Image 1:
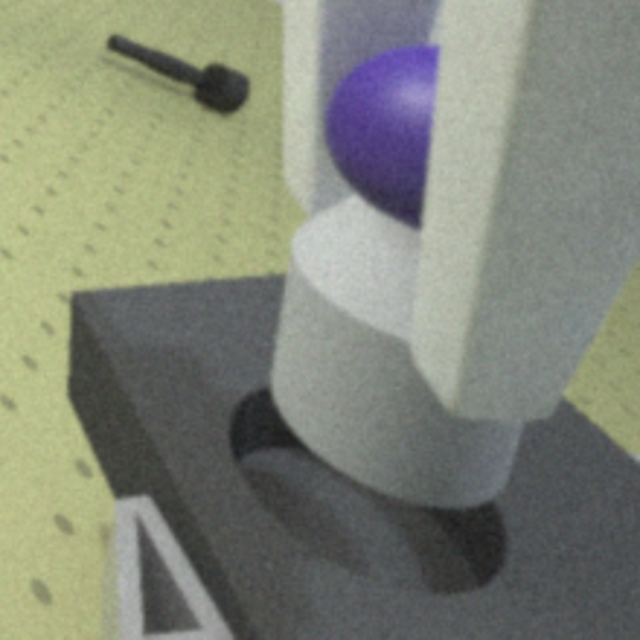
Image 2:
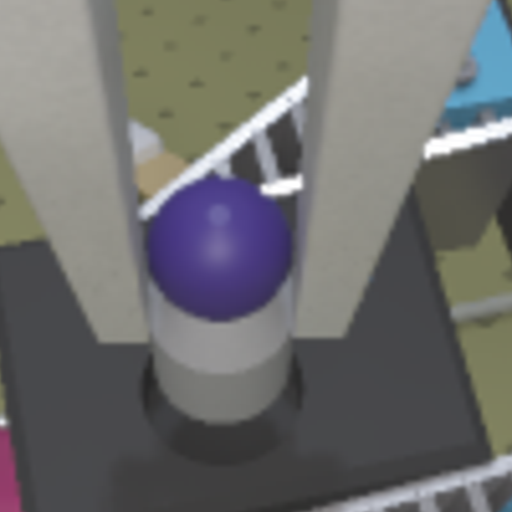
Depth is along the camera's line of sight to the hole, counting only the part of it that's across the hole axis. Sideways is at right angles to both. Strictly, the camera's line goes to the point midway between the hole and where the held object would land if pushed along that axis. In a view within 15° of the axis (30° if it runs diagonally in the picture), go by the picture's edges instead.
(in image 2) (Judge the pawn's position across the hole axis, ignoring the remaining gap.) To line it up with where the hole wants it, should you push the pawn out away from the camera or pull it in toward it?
Pull in
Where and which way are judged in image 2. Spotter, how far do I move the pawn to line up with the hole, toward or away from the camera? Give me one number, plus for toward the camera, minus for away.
+1 mm
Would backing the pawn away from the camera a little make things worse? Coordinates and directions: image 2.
Yes
